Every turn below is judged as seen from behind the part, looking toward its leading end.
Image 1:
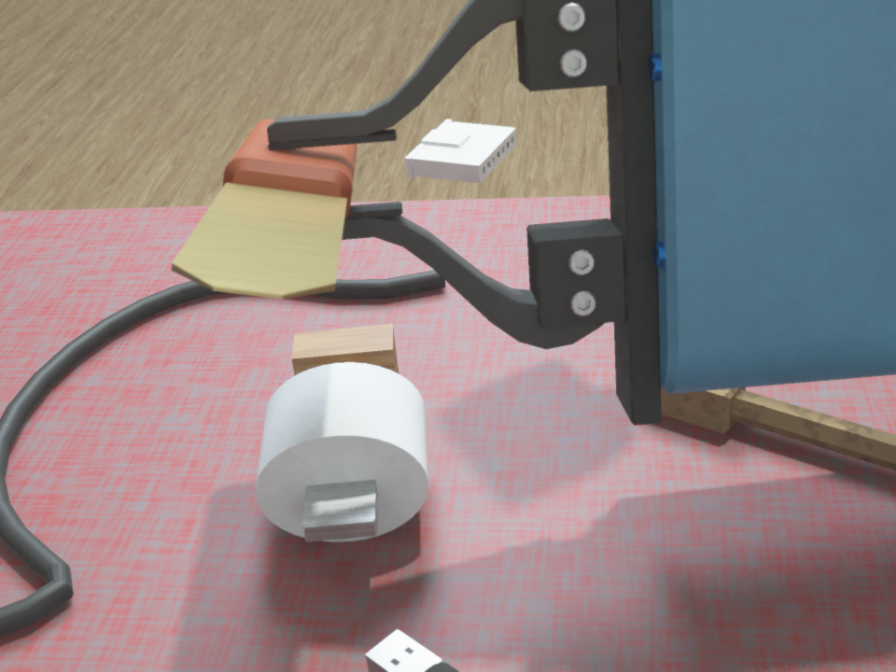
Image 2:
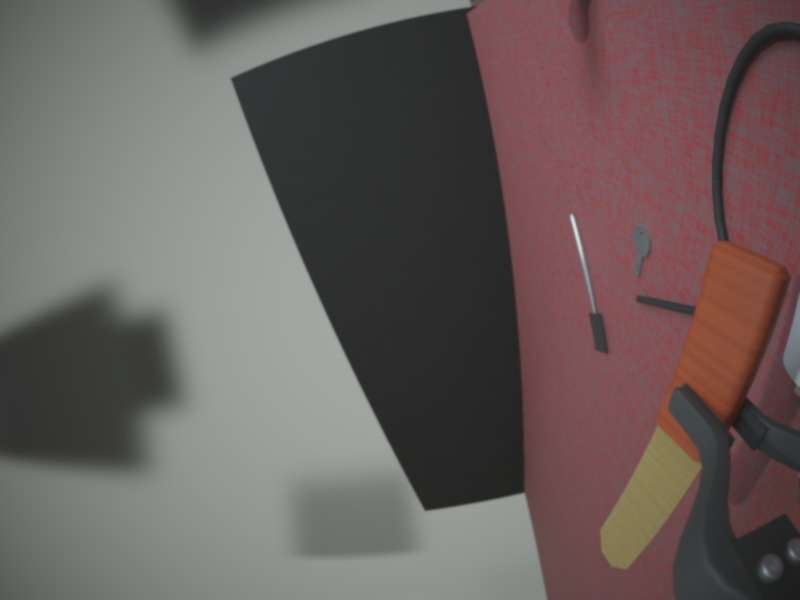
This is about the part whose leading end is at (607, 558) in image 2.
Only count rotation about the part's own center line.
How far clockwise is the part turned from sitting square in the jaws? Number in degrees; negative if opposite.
-12
